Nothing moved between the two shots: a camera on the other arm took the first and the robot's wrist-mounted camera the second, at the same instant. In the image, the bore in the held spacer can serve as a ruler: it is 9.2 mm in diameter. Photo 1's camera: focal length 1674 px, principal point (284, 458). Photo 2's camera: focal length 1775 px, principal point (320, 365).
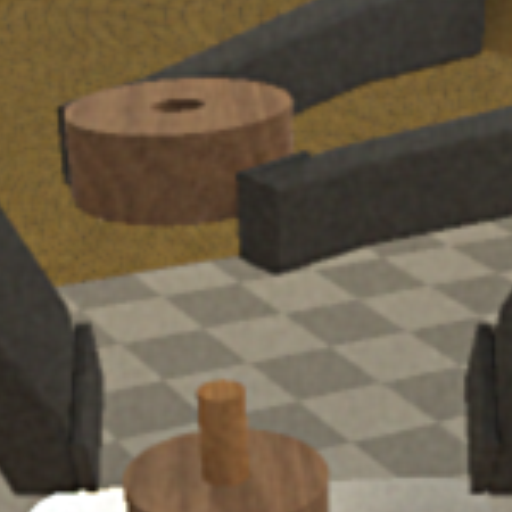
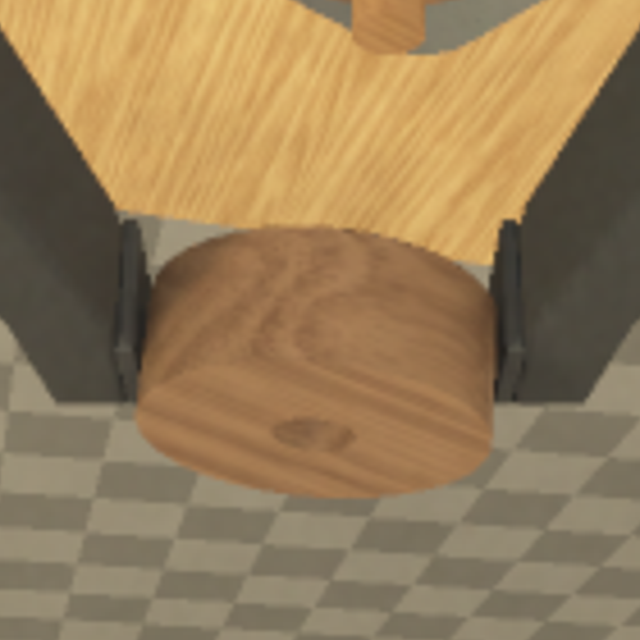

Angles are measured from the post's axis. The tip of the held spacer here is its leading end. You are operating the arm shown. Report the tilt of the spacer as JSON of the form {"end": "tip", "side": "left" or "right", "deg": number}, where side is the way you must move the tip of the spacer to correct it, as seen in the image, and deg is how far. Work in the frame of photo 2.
{"end": "tip", "side": "left", "deg": 2}

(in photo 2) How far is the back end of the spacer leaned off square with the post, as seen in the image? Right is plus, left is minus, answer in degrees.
-2°

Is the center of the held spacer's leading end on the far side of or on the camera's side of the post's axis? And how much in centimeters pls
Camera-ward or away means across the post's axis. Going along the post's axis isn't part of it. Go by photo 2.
0.07 cm to the far side

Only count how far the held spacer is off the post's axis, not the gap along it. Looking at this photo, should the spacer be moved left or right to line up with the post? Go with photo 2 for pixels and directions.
It should be moved right.

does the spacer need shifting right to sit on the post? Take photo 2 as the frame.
yes

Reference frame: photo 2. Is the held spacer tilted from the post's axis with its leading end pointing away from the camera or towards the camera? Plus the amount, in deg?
1 deg away

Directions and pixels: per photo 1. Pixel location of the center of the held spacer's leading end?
(184, 192)

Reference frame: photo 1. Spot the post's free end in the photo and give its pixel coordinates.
(221, 390)

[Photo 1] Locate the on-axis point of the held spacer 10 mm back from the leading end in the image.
(179, 135)

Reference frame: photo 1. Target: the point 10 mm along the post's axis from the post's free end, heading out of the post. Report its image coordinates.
(218, 339)

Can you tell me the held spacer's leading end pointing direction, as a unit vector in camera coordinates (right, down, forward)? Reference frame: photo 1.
[0.05, 0.90, 0.43]

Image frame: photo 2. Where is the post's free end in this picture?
(388, 34)

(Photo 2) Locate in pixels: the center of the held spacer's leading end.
(324, 309)

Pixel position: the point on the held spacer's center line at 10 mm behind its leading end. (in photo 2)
(317, 391)

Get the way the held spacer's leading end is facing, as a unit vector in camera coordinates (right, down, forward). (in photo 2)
[0.08, -0.91, 0.41]

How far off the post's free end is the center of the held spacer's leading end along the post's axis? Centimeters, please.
3.61 cm

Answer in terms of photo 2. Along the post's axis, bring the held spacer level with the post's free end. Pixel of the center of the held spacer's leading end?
(335, 36)

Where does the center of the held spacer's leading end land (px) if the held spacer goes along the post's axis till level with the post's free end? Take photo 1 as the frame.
(195, 380)
